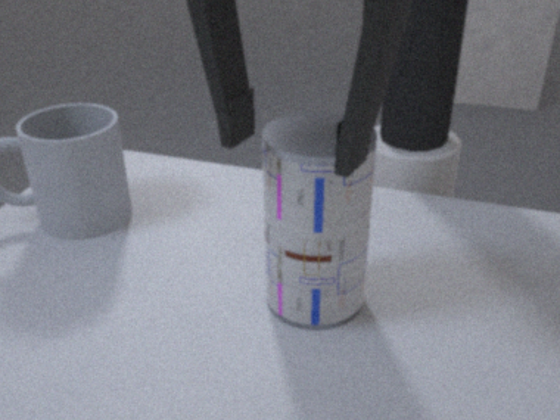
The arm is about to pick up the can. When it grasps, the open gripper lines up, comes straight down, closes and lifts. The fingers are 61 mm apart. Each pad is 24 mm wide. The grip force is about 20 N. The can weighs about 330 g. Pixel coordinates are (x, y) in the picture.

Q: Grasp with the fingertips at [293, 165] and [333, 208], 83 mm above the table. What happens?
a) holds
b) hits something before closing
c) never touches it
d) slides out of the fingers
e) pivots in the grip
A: b
